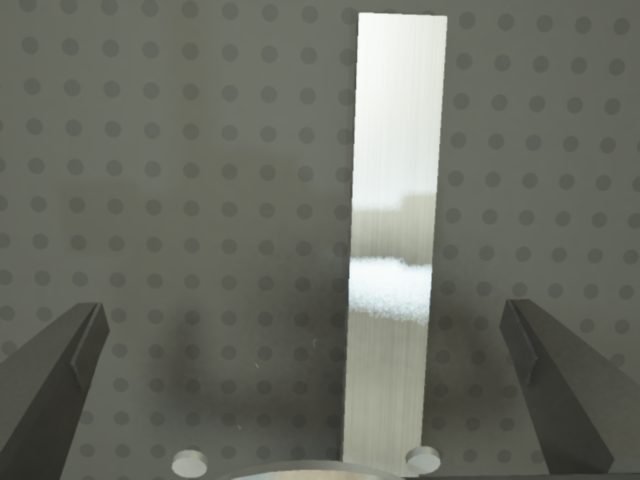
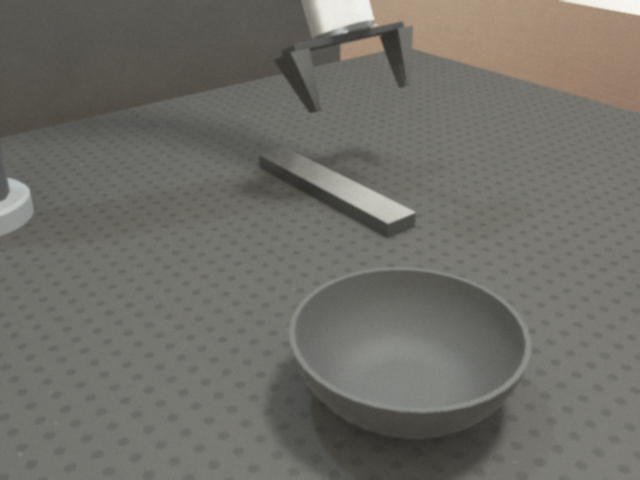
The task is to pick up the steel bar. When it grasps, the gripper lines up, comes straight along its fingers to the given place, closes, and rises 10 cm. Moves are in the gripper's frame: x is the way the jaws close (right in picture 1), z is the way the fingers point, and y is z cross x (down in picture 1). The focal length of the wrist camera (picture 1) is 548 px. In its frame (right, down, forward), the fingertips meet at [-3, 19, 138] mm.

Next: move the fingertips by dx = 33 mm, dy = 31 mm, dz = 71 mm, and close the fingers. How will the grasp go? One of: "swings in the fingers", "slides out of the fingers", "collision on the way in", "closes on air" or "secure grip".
secure grip

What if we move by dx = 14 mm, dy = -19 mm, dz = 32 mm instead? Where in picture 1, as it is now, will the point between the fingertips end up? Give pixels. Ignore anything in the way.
[354, 185]

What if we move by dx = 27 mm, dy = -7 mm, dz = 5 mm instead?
[412, 280]

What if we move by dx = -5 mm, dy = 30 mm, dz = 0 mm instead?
[289, 393]

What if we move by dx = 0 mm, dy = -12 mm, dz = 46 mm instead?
[305, 183]

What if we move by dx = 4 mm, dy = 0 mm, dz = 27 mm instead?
[319, 252]

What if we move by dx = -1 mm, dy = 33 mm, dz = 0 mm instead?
[303, 401]

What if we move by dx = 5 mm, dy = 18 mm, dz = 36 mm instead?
[322, 279]

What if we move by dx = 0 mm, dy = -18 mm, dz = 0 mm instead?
[305, 256]
